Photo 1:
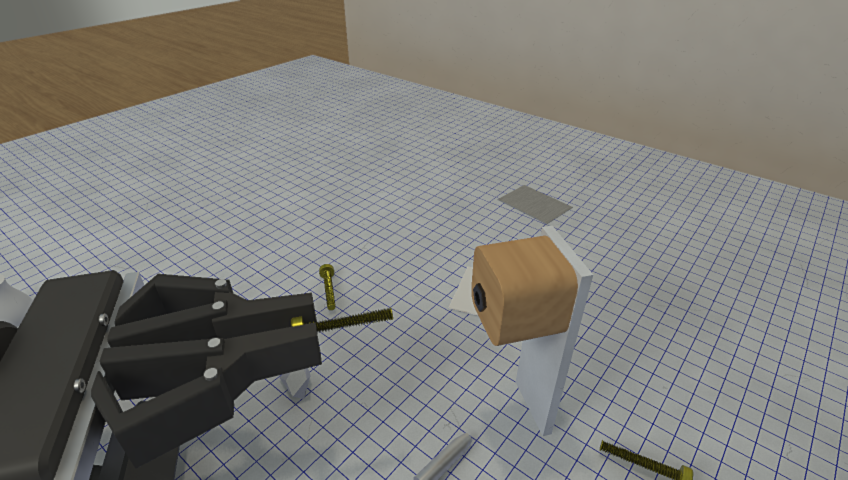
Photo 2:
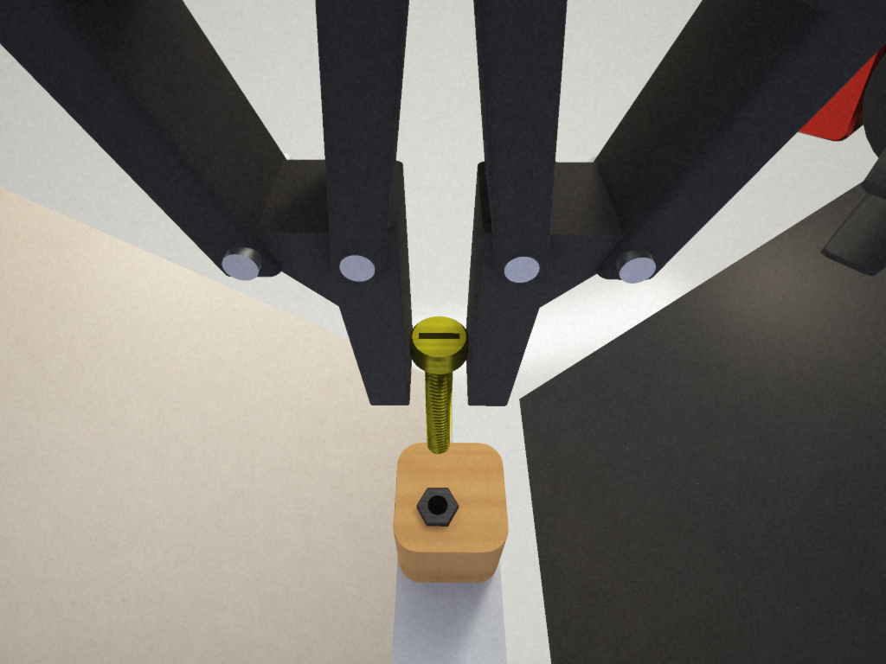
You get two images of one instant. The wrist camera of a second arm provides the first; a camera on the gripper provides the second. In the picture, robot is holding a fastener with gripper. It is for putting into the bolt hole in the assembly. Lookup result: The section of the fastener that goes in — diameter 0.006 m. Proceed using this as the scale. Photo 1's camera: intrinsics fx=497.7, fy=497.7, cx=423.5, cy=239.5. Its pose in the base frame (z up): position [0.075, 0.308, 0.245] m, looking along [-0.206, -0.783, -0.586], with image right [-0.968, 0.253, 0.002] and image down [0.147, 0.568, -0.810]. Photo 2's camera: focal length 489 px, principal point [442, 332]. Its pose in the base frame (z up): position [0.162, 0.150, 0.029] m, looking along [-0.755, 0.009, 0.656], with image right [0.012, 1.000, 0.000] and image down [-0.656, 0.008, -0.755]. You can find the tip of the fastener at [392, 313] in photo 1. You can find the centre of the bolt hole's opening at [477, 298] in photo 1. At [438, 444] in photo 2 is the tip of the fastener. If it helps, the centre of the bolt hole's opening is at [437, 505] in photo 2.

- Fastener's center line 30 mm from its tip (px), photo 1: [323, 325]
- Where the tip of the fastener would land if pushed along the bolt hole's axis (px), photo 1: [477, 298]
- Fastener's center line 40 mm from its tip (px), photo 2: [439, 345]
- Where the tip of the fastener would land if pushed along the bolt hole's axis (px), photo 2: [437, 505]
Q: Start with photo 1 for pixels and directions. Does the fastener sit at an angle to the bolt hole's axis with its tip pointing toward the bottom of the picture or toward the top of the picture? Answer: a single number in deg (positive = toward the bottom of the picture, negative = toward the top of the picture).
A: 0
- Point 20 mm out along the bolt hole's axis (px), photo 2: [438, 478]
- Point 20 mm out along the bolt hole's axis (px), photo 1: [435, 305]
